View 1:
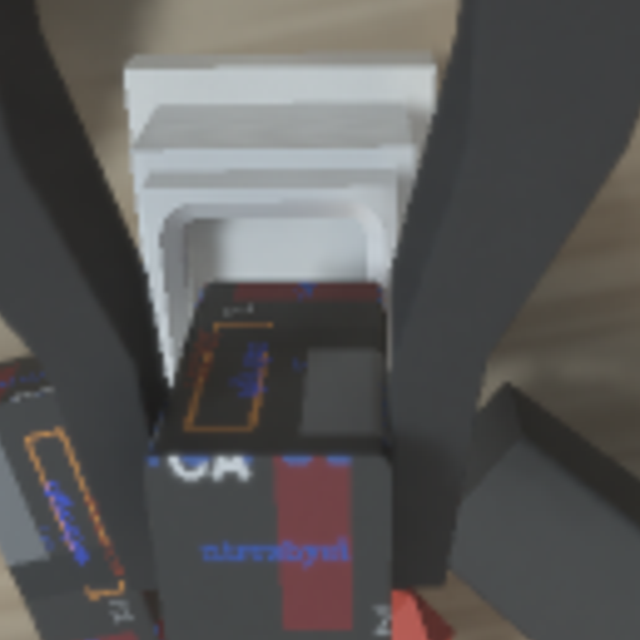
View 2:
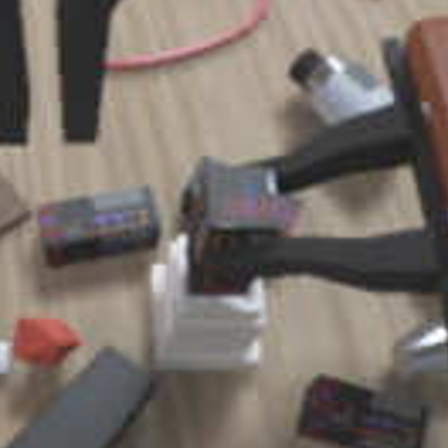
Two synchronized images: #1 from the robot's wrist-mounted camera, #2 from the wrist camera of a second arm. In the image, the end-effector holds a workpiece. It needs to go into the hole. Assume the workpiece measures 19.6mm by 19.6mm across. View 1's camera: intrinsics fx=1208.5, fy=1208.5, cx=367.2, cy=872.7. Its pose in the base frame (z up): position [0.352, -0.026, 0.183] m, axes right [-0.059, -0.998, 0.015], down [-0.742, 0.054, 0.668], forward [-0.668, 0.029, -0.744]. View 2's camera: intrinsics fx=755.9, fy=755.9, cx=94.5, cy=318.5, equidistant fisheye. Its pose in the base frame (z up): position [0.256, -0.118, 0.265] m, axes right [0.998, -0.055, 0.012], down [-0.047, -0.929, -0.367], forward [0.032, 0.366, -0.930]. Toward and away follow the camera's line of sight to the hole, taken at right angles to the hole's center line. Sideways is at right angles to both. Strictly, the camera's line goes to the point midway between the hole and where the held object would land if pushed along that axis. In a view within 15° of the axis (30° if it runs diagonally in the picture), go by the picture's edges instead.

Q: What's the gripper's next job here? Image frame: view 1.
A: Move the workpiece 2.8 mm left and 2.6 mm closer to the camera. Then slide it straight in.

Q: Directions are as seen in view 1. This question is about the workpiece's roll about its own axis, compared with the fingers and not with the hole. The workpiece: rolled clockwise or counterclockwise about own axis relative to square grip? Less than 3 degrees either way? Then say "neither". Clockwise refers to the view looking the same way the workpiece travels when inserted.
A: neither
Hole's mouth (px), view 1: (276, 322)
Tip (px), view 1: (296, 375)
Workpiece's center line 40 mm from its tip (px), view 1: (276, 543)
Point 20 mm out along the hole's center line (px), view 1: (268, 387)
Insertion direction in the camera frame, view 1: [-0.01, -0.67, 0.74]
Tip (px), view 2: (216, 268)
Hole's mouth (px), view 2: (220, 272)
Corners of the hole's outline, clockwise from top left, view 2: (188, 245), (248, 245), (253, 301), (192, 301)
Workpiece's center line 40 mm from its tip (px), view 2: (239, 205)
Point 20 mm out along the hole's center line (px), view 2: (231, 245)
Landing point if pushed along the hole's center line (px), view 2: (212, 279)
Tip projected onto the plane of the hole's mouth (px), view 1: (298, 350)

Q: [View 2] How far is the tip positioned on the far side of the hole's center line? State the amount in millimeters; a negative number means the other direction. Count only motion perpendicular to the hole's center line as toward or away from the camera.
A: -3.3
